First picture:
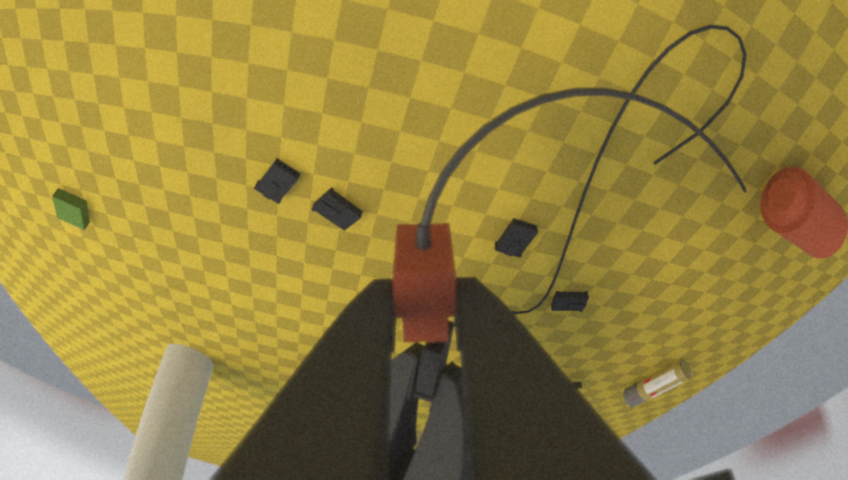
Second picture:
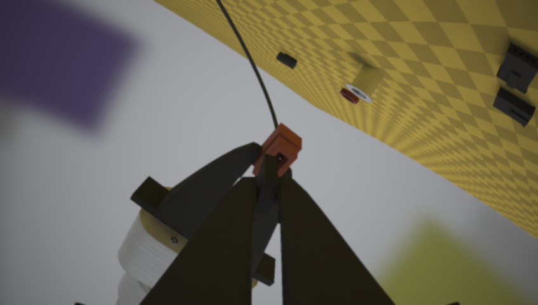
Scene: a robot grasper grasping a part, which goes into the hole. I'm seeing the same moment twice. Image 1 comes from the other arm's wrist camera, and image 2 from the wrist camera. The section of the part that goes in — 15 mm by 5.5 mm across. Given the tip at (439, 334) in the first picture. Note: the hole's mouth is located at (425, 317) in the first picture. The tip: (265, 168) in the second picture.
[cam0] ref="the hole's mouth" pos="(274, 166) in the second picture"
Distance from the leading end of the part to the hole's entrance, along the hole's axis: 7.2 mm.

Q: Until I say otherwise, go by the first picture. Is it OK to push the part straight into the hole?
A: No. Swing the part's rear end 7.3° to the right, pivoting on its tip. Roll it 20.0° clockwise, as seen from its rear end. Shift the part 4.2 mm to the left. Then push it straight in.

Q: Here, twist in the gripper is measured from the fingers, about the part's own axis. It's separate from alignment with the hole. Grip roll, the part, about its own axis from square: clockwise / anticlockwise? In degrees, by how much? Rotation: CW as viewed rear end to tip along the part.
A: clockwise, 16.9°

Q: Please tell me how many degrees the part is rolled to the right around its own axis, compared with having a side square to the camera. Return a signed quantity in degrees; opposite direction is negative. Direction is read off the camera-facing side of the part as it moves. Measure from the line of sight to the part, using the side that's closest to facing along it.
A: -10.4
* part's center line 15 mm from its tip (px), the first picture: (433, 367)
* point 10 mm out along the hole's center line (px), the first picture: (425, 342)
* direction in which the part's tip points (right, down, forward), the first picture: [0.11, -0.84, -0.53]
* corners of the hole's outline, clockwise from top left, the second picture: (279, 151), (289, 159), (269, 180), (259, 173)
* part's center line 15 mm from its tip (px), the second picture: (266, 187)
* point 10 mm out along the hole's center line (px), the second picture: (272, 177)
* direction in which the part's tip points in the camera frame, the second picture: [-0.01, -0.48, 0.88]
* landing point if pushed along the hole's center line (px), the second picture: (267, 160)
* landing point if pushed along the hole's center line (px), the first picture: (439, 316)

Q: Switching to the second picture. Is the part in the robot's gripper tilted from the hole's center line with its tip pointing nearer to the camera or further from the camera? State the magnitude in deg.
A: nearer, 1.4°
